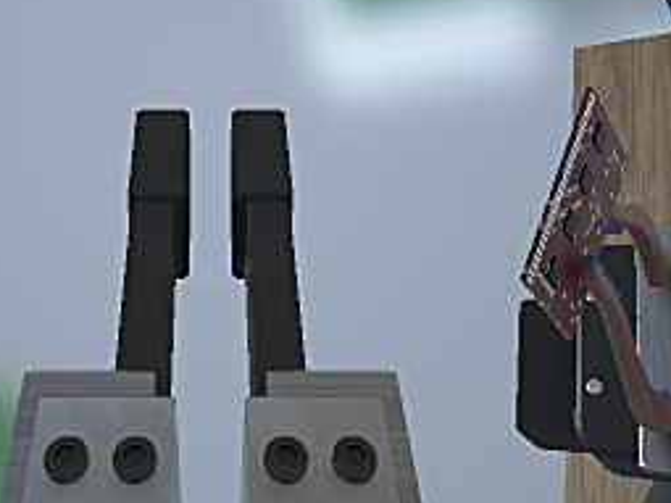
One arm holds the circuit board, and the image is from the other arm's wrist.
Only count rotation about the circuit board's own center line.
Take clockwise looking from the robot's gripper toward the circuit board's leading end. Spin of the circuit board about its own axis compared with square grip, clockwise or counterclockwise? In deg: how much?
counterclockwise, 15.1 degrees
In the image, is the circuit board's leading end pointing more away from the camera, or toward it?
toward
